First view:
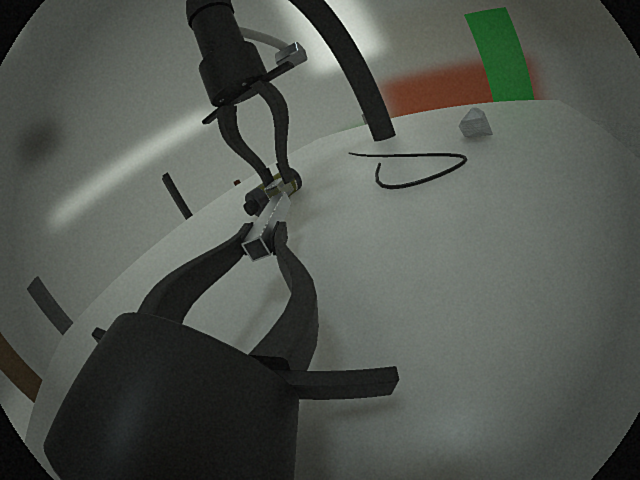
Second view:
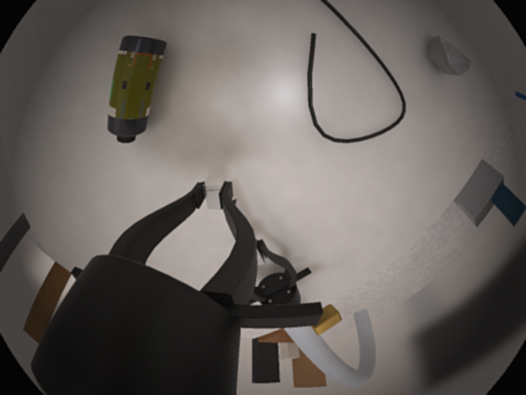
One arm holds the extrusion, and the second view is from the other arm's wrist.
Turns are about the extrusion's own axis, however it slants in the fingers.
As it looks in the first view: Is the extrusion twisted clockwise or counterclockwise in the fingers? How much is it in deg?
21° counterclockwise

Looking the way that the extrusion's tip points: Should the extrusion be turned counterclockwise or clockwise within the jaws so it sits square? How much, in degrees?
21° clockwise
